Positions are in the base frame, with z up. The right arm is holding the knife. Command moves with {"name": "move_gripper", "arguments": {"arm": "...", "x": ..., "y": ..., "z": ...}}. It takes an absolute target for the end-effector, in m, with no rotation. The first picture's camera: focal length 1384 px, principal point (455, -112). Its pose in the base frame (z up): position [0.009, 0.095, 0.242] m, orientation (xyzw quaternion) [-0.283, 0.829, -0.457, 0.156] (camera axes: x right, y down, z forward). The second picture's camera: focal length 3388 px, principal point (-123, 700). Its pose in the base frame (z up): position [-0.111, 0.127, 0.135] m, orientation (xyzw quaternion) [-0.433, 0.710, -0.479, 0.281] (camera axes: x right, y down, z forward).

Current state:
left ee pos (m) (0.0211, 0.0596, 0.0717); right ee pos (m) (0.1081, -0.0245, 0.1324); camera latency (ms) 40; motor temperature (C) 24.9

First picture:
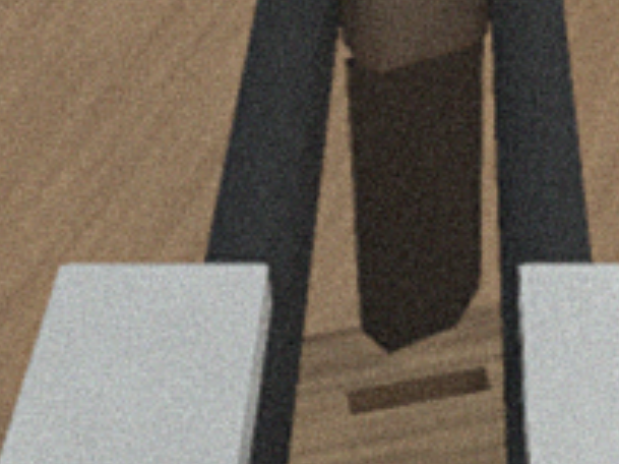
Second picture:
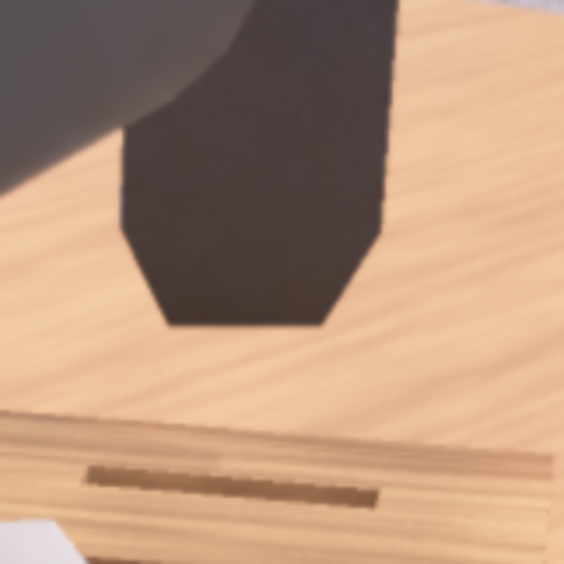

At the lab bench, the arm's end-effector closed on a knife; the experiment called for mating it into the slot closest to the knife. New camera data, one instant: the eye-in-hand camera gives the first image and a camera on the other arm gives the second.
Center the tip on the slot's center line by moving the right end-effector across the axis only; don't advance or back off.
{"name": "move_gripper", "arguments": {"arm": "right", "x": 0.1091, "y": -0.0247, "z": 0.1324}}
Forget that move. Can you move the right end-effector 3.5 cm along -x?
{"name": "move_gripper", "arguments": {"arm": "right", "x": 0.0731, "y": -0.0245, "z": 0.1324}}
